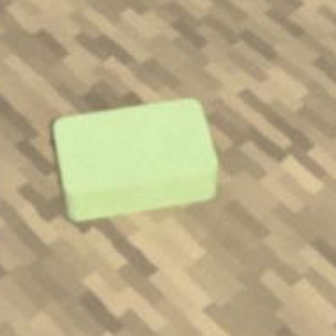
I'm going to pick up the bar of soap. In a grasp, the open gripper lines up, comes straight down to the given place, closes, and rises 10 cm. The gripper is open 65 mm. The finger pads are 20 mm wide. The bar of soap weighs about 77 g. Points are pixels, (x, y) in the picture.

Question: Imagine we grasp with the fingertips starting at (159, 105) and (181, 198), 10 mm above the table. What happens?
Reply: It's held firmly, and lifts cleanly.
